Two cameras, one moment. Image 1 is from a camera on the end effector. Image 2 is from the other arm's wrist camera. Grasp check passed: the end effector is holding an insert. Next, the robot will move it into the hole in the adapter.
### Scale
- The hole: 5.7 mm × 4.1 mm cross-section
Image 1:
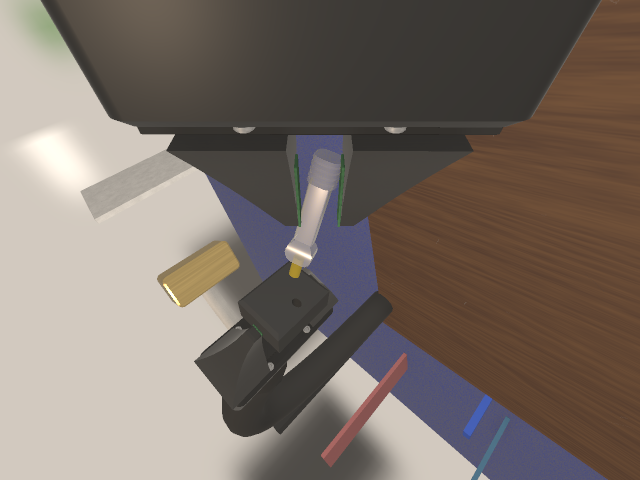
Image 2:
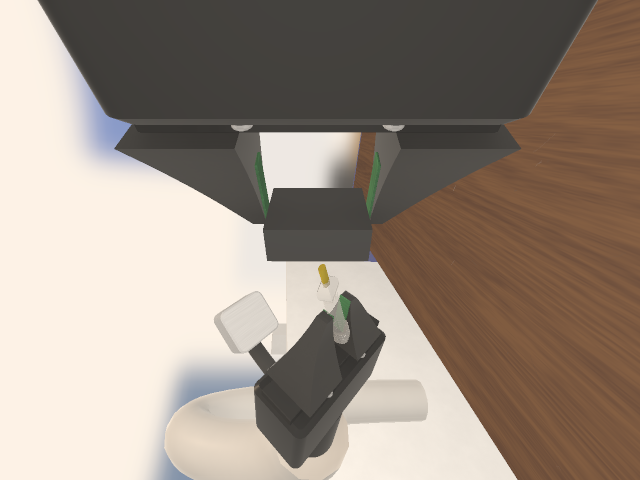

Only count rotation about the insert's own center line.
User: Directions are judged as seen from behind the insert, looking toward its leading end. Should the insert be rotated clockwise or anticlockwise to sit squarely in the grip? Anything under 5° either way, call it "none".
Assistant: Anticlockwise
